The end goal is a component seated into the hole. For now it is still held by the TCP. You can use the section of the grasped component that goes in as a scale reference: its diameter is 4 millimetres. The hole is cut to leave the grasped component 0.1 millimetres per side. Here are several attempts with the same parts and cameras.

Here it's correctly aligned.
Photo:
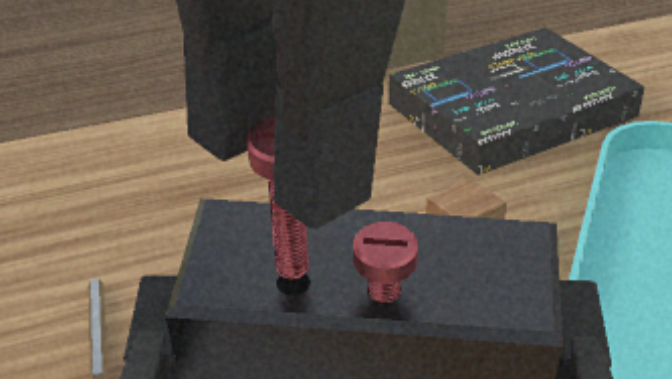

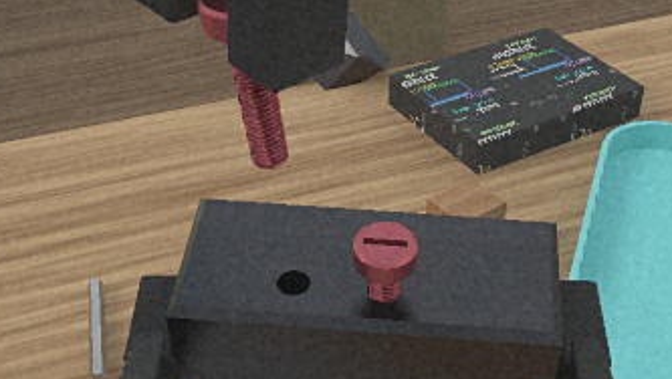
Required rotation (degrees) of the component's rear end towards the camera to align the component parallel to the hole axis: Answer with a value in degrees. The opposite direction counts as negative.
-2
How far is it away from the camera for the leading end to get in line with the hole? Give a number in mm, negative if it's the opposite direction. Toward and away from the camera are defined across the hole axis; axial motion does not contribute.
1.4
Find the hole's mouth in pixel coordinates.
[293, 282]
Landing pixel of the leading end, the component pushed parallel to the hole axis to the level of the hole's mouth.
[282, 292]
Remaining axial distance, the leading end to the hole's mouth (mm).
21.6 mm

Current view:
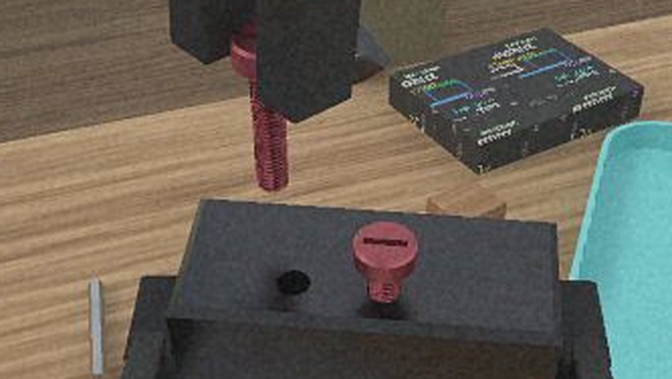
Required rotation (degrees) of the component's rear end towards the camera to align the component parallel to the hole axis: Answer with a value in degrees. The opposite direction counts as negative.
2
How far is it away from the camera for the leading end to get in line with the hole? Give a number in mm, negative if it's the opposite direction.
-9.0
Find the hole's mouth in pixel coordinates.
[293, 282]
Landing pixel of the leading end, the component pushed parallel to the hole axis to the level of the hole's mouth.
[276, 231]
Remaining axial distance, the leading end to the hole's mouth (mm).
8.5 mm

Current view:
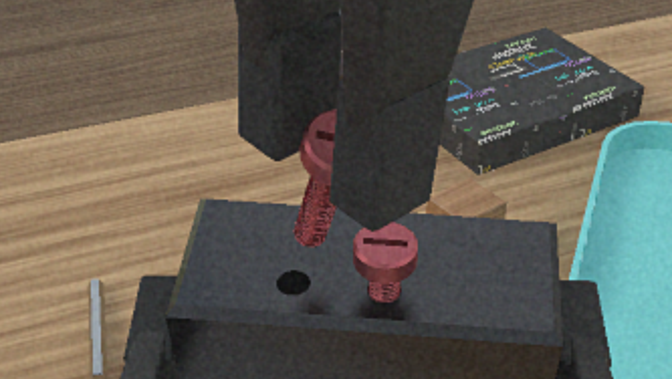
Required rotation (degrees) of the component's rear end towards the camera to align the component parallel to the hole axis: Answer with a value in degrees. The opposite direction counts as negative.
-17
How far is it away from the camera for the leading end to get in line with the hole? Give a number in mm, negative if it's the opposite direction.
-1.8
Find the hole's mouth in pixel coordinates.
[293, 282]
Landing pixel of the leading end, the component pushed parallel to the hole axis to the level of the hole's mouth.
[311, 270]
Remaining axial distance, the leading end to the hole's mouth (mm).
6.6 mm

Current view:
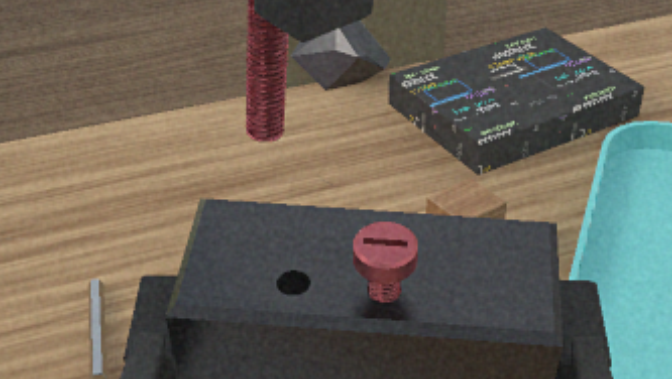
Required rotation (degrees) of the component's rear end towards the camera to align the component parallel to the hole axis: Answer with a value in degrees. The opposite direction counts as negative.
5
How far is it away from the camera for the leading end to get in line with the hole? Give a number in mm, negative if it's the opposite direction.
1.5
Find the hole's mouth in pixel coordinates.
[293, 282]
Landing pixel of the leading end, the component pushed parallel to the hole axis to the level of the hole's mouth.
[279, 293]
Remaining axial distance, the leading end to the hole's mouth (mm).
25.2 mm
